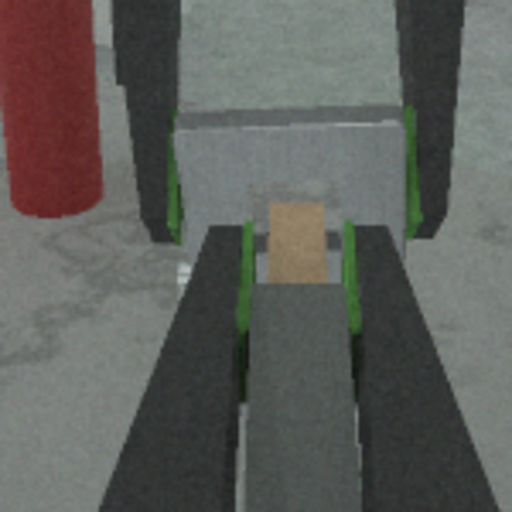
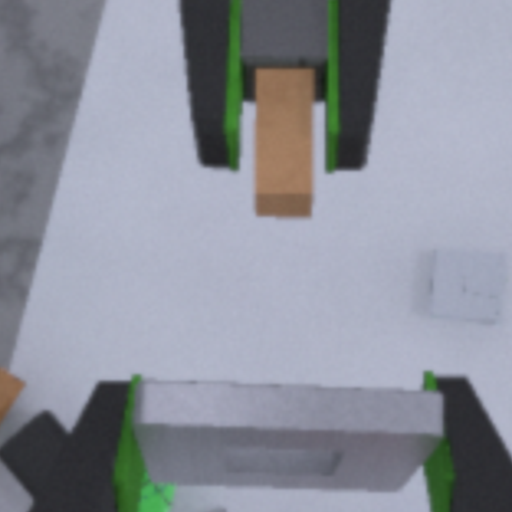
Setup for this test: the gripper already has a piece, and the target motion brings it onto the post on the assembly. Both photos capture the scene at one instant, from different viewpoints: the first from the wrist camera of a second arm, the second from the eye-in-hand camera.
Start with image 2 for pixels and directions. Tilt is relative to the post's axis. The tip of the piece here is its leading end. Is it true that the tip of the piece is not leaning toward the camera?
Yes
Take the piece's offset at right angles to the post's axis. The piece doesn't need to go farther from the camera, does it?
No, it doesn't.
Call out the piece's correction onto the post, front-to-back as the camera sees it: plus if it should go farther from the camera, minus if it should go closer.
-15.5 mm
